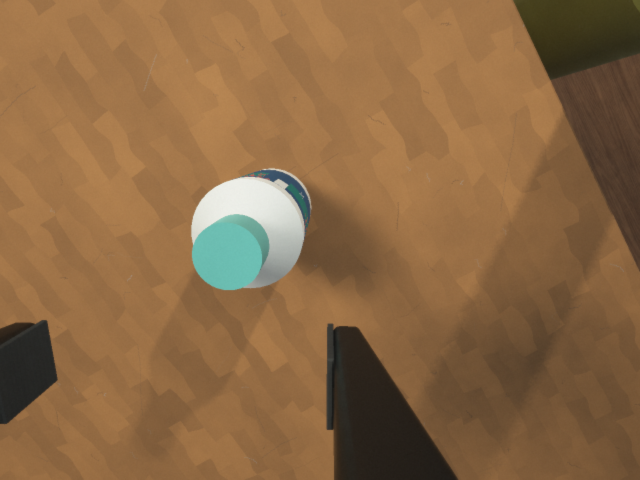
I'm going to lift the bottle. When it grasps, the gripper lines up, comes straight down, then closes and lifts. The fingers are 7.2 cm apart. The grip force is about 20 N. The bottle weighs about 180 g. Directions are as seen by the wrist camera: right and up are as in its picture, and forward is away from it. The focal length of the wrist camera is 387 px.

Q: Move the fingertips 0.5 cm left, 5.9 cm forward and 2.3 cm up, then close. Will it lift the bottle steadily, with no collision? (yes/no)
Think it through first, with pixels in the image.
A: Open fingertips: (138, 254) and (312, 255)
Their height above the table: 12.2 cm
Way in: clear.
The fingers overlap it by 0.6 cm from their tips.
Width at the pads: 2.7 cm
Once gripped, the pads press on it head-on.
Weight: about 180 g
Center of mass: (259, 221), 0.1 cm horizontally from the middle of where it's gripped
The pads can hold that.
Answer: yes
